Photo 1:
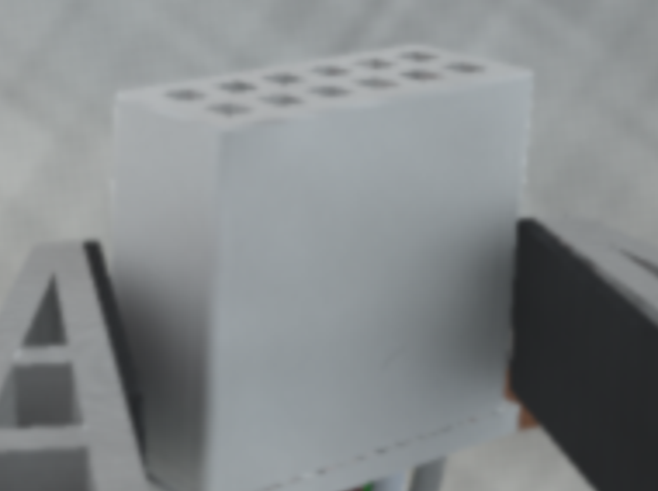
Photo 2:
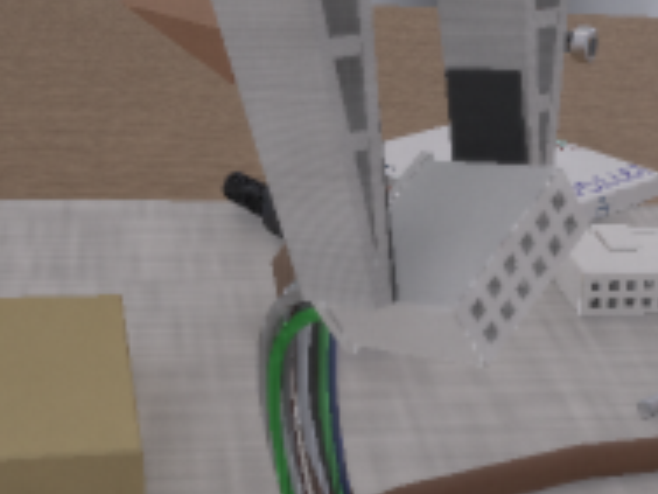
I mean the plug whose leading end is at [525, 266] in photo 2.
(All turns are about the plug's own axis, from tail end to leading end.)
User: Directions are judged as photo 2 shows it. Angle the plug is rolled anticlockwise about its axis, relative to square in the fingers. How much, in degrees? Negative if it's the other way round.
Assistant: 32
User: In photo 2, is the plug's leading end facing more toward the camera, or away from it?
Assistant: toward
